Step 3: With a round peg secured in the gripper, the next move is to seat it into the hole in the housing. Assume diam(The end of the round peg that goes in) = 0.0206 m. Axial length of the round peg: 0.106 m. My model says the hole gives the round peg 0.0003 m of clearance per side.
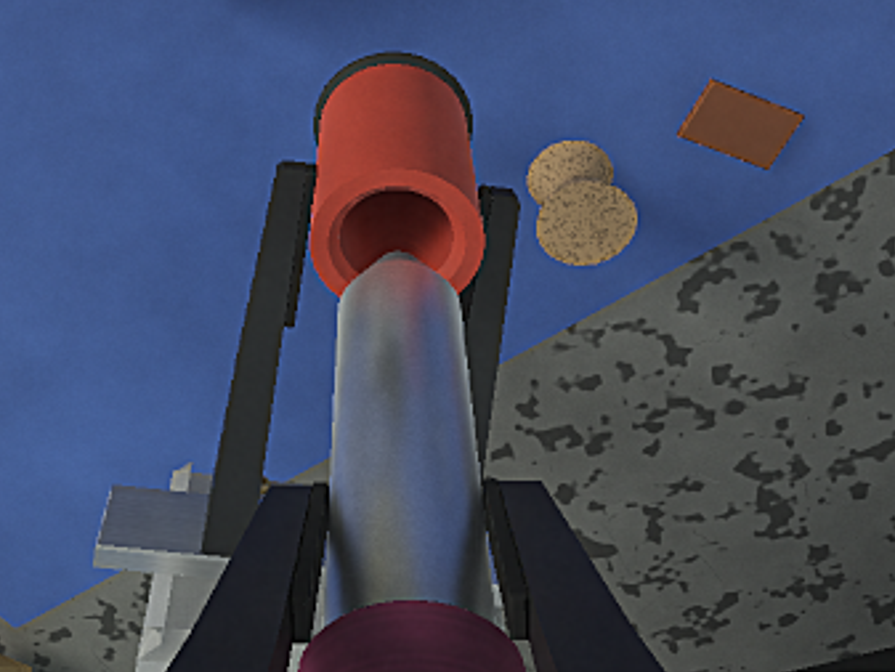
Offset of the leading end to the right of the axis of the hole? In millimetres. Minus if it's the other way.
0.1
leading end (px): (398, 270)
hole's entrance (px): (396, 244)
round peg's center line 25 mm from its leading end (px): (401, 364)
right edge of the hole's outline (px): (454, 242)
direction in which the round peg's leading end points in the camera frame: [0.02, -0.45, 0.89]
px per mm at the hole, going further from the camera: 4.5
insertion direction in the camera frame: [0.02, -0.45, 0.89]
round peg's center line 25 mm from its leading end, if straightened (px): (401, 364)
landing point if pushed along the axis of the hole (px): (397, 245)
